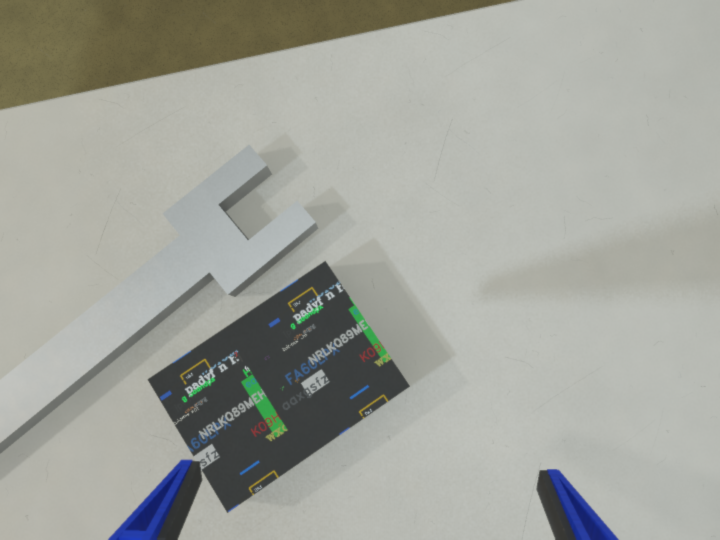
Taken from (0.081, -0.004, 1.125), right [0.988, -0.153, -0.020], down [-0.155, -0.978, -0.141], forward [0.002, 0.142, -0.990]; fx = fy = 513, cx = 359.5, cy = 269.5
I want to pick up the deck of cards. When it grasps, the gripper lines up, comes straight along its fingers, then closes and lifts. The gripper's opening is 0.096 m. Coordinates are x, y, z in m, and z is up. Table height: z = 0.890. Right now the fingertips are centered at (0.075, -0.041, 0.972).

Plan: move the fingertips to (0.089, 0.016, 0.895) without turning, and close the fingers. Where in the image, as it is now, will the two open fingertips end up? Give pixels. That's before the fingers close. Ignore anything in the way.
(275, 293) and (489, 297)

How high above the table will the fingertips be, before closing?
0.005 m

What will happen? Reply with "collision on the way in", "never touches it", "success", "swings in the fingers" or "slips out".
collision on the way in
